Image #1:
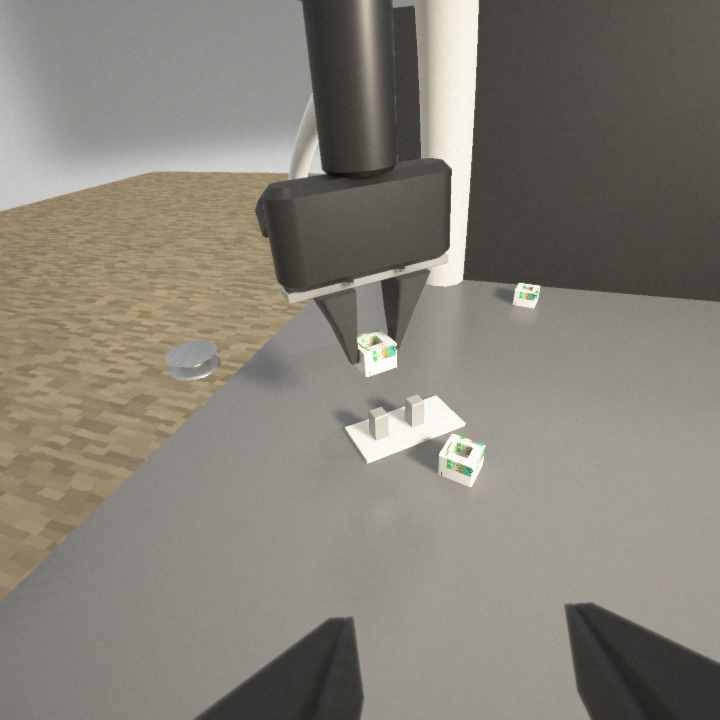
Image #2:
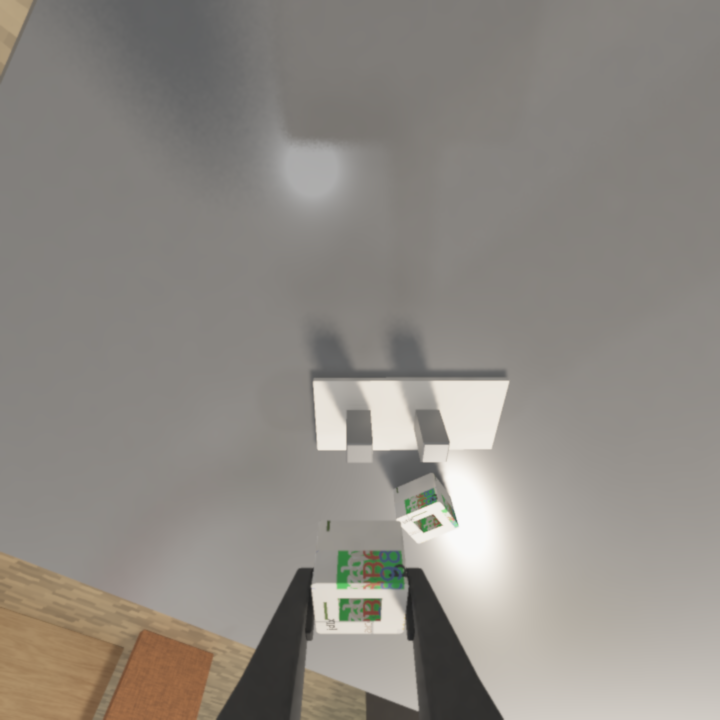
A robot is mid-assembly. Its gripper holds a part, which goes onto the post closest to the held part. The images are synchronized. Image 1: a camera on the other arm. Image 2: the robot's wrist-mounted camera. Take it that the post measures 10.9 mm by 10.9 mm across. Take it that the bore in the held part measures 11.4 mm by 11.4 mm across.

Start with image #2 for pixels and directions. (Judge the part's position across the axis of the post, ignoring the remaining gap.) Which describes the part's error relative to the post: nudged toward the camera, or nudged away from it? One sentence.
It's nudged toward the camera.
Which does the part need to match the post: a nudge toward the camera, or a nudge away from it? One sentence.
It needs a nudge away from the camera.
